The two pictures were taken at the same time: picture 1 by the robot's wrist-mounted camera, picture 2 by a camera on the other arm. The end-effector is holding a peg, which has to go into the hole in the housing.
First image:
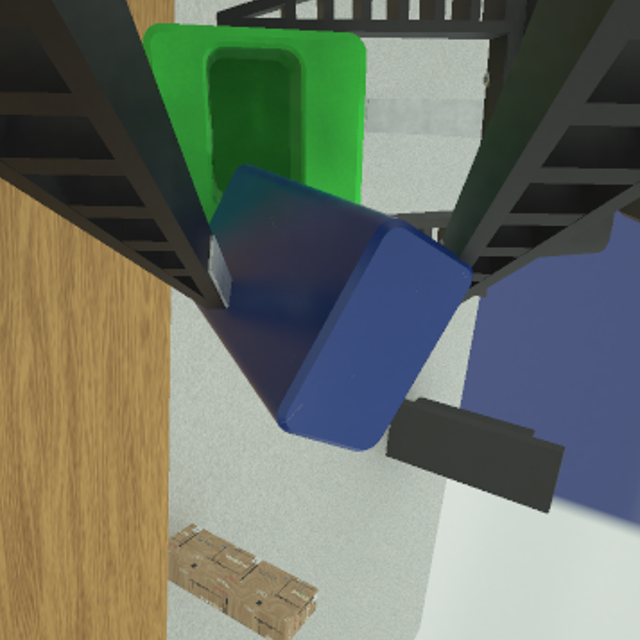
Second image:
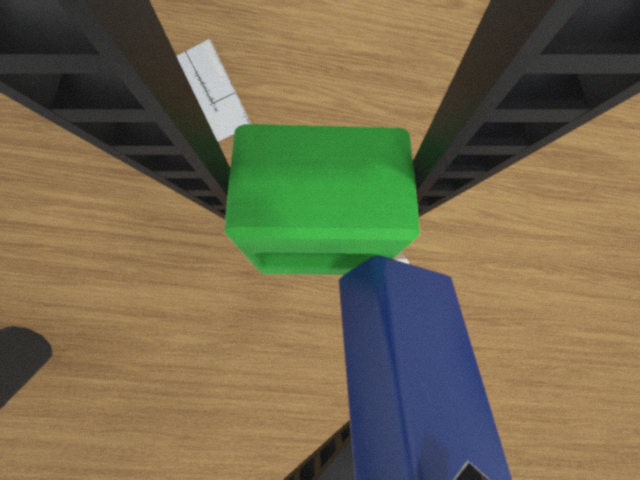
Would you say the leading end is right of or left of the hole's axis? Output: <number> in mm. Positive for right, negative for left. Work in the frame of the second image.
29.3
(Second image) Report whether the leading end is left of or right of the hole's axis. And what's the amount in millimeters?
Right, 29.3 mm
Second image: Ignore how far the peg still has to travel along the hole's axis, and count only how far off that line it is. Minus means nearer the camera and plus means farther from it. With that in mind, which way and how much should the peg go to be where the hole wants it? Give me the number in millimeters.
-10.0 mm
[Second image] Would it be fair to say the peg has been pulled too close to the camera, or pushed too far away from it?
pushed
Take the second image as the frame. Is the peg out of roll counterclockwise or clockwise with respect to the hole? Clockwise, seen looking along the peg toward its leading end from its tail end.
Clockwise
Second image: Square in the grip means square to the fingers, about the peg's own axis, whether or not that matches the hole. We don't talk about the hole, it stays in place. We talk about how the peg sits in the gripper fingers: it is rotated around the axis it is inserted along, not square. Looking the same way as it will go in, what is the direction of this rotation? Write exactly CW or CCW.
CW
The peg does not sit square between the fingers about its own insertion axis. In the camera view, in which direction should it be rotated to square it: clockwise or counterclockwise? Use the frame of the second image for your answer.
Counterclockwise
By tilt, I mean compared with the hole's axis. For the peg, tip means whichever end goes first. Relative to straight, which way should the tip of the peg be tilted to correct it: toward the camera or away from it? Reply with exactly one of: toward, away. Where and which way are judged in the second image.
toward
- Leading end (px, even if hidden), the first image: [243, 241]
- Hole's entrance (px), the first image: [256, 132]
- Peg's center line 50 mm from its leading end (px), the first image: [310, 293]
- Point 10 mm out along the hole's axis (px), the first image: [258, 132]
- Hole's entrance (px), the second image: [316, 262]
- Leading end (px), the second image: [395, 277]
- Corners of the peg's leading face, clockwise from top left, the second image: [338, 278], [375, 253], [450, 275], [409, 294]
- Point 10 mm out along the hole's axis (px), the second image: [316, 289]
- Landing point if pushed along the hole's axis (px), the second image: [394, 265]
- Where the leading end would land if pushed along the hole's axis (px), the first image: [243, 238]
